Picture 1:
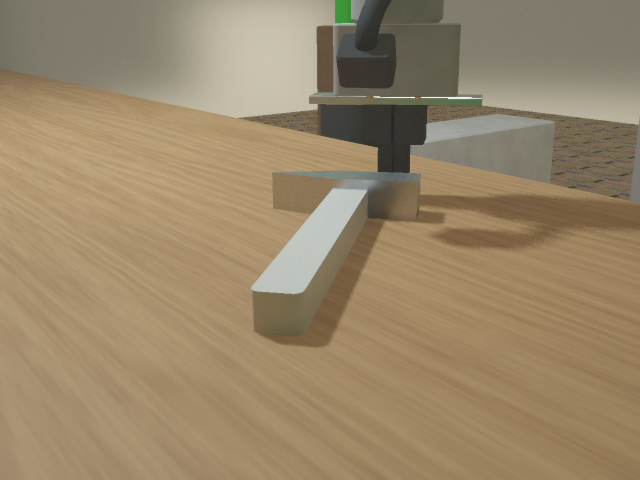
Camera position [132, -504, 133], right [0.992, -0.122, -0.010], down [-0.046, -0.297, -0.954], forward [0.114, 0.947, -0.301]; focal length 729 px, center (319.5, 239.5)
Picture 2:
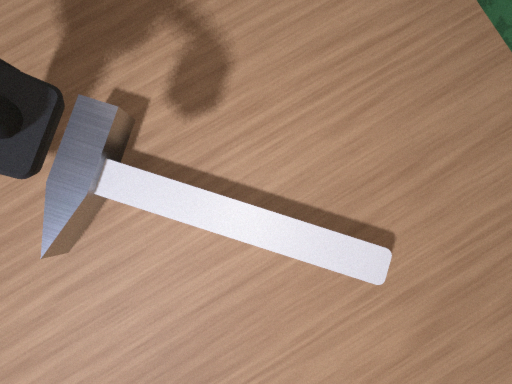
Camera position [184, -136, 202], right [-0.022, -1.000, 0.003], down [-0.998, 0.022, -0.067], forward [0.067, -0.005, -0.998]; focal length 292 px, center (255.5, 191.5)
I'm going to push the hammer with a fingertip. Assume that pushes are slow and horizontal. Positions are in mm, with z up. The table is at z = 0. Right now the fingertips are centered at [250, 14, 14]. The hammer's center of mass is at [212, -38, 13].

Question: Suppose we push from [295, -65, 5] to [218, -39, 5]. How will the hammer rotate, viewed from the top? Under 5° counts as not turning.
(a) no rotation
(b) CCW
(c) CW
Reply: a
